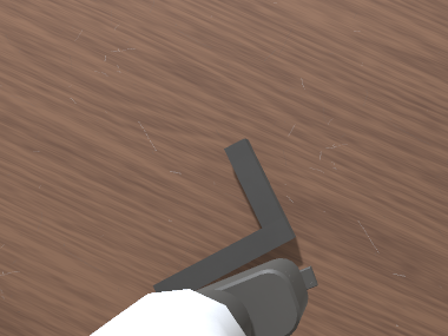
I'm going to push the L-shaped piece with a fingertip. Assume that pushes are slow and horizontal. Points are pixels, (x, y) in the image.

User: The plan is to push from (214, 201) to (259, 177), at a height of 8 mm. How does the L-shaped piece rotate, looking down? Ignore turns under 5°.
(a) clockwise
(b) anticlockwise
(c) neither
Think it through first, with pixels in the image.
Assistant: In the image, it goes mostly right.
The center of mass is at (237, 230).
The push's line passes above the center of mass.
Pushing right, above the center of mass, turns it clockwise.
Answer: a
